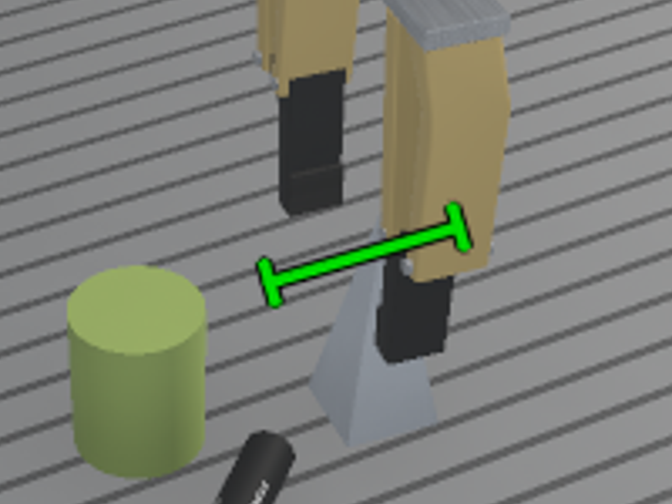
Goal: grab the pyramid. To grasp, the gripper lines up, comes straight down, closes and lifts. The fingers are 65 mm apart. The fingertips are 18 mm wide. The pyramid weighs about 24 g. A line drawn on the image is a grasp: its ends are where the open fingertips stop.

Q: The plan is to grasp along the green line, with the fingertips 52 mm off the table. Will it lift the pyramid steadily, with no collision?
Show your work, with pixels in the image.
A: Open fingertips: [269, 282] and [458, 227]
Way in: clear.
The fingers overlap it by 19 mm from their tips.
Width at the pads: 11 mm
Once gripped, the pads press on it about 10° from head-on.
Weight: about 24 g
Center of mass: [376, 355], 4 mm horizontally from the middle of where it's gripped
The pads can hold that.
Answer: Yes
